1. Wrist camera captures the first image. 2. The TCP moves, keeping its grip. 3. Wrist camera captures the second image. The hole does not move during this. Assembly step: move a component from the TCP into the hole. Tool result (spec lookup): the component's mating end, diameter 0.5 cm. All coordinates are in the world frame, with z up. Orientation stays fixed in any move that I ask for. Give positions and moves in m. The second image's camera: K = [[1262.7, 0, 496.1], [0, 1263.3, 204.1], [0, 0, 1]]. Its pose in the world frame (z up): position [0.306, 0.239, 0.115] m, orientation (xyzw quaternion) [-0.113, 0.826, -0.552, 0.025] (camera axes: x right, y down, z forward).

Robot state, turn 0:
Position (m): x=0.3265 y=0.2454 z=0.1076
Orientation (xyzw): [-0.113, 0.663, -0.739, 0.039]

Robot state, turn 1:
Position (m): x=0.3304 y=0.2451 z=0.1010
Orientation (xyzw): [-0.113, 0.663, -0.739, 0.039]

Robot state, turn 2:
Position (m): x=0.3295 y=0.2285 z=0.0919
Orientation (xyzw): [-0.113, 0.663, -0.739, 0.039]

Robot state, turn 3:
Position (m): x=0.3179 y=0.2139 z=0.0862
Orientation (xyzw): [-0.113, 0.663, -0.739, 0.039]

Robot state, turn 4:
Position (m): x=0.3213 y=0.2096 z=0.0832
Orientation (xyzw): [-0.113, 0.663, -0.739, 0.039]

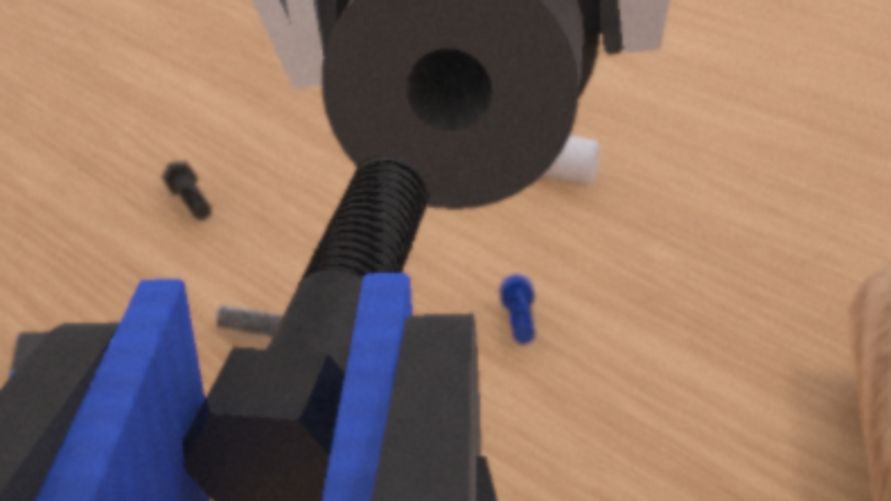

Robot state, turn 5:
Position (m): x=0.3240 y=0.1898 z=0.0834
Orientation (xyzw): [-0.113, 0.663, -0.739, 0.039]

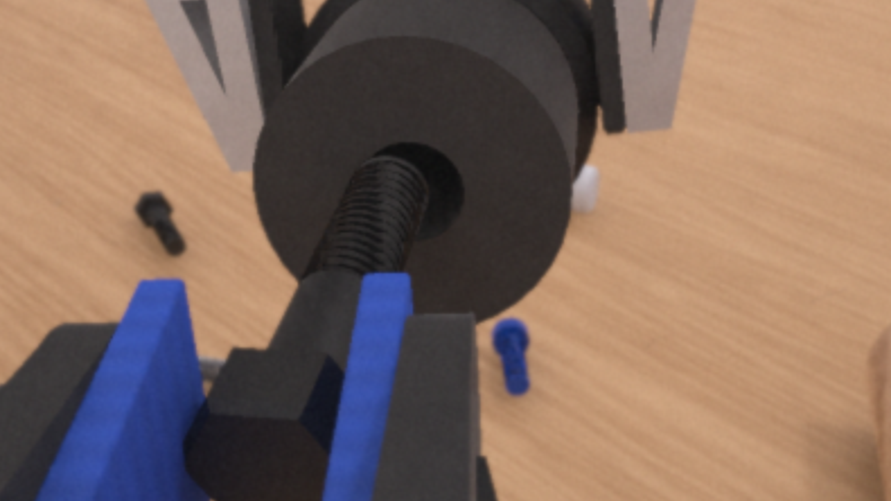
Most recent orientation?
[-0.113, 0.663, -0.739, 0.039]
